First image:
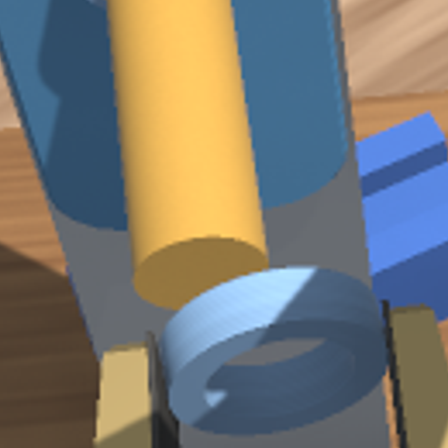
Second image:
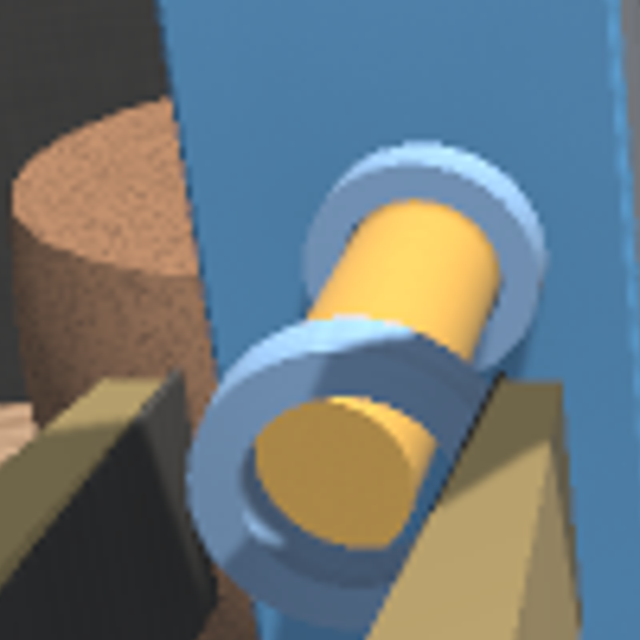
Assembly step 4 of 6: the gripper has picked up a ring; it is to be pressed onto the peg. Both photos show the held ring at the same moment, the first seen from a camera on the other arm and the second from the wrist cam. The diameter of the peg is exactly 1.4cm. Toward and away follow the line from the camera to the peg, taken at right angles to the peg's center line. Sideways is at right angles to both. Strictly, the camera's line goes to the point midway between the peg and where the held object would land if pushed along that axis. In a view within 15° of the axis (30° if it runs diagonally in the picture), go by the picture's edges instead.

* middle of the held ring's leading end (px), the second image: (361, 456)
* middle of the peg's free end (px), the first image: (201, 274)
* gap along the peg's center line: 12.2 mm
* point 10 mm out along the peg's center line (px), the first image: (211, 358)
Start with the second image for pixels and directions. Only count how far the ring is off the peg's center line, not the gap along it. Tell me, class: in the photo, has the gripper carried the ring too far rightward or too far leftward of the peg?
It has carried it too far rightward.
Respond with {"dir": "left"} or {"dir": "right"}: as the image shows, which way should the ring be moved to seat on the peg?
{"dir": "left"}
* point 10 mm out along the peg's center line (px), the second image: (292, 544)
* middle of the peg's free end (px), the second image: (322, 482)
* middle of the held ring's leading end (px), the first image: (269, 326)
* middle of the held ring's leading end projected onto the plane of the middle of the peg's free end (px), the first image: (254, 222)
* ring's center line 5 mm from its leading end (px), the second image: (351, 489)
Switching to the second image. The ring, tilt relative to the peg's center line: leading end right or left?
left
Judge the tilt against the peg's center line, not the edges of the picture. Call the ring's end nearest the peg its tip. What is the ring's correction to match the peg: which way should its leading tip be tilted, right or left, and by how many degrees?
Right, 3.3 degrees
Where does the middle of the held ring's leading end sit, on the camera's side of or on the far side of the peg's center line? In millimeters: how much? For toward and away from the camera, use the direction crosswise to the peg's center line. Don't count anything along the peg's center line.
camera's side, 10.1 mm
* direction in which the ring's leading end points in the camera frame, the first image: [-0.24, -0.77, 0.59]
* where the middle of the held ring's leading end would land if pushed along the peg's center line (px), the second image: (394, 385)
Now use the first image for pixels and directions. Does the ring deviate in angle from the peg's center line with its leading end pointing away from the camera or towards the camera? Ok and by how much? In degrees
towards, 0.8°
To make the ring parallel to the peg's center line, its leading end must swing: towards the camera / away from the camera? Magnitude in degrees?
away, 0.8°
